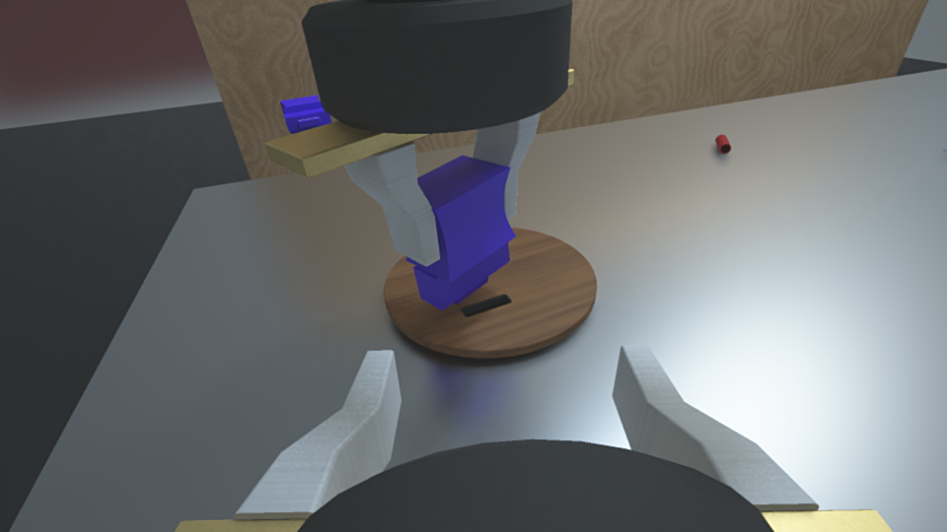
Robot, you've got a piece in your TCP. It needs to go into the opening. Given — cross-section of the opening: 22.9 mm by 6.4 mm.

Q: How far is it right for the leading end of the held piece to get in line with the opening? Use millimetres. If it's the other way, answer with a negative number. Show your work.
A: Leading end at (468, 290), opening at (486, 305)
Gap along the axis ≈ 7.0 mm
Pushed straight in, it lands at (469, 302)
Its miss has a component of 16.1 px left
Scale that way ≈ 2.1 px/mm
Offset = 16.1 / 2.1 = 7.7 mm
=> 7.7
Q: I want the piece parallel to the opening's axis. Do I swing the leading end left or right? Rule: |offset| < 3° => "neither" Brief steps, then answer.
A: Leading end at (468, 290)
50 mm back along its center line: (452, 194)
If it were straight, that would be at (460, 192)
The difference has a component of 7.9 px left
At about 2.47 px/mm, that's 7.9 / 2.47 = 3.2 mm
Its tail end leans asin(3.2 / 50) = 4° that way, so its leading end points right
=> left
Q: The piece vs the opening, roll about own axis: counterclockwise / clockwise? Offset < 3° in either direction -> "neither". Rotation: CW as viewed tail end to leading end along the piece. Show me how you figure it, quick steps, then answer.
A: Across its leading end, its midline runs from (452, 302) to (484, 279)
Matched to the opening, that would run from (448, 298) to (489, 283)
So it's rolled about 22° counterclockwise
=> counterclockwise
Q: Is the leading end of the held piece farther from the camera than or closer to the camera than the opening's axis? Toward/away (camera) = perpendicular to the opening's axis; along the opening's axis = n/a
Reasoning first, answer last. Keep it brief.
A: Leading end at (468, 290), opening at (486, 305)
Gap along the axis ≈ 7.0 mm
Pushed straight in, it lands at (469, 302)
Its miss has a component of 4.0 px farther from the camera
Scale that way ≈ 1.3 px/mm
Offset = 4.0 / 1.3 = 3.1 mm
=> farther
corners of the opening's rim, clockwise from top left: (461, 308), (504, 294), (510, 301), (466, 316)
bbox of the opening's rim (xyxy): [461, 294, 510, 316]
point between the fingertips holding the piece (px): (458, 231)
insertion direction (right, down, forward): [0.06, 0.82, 0.57]
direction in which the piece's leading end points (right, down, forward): [0.13, 0.80, 0.59]
